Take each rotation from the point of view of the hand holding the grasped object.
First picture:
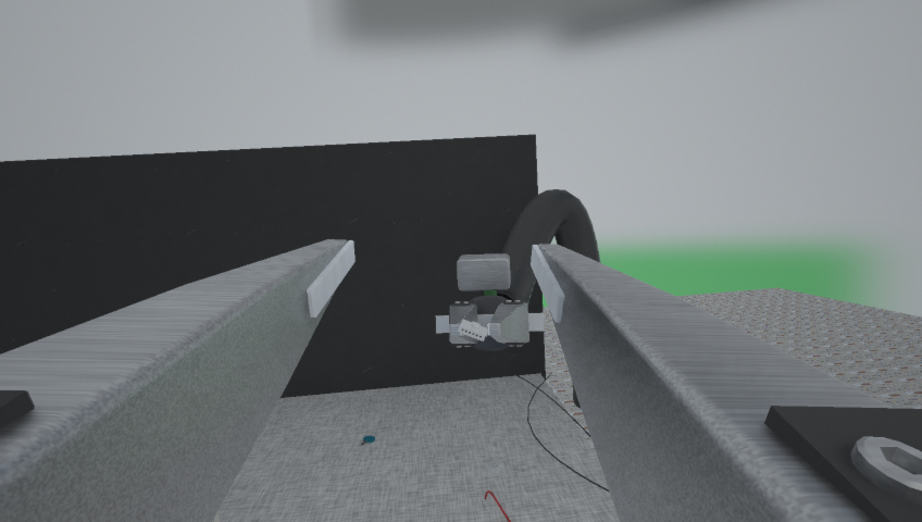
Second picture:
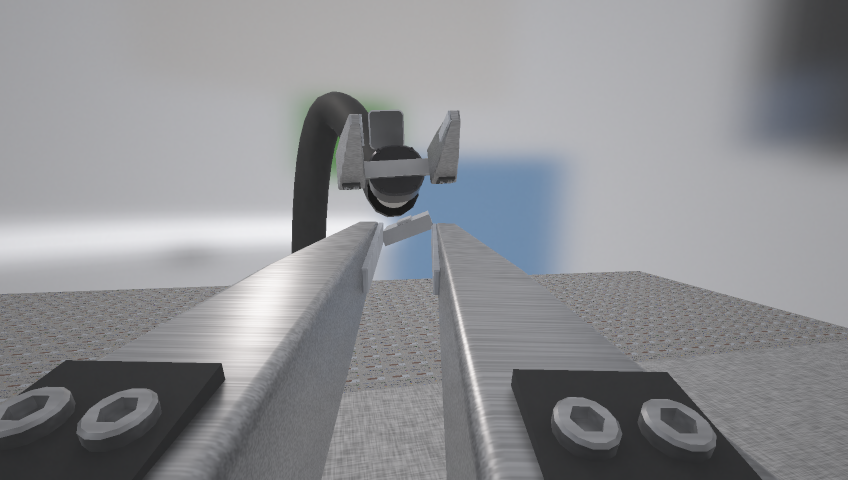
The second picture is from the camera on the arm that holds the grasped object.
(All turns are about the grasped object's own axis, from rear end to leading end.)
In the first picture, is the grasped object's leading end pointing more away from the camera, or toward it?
Toward
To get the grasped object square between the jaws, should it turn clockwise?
Yes
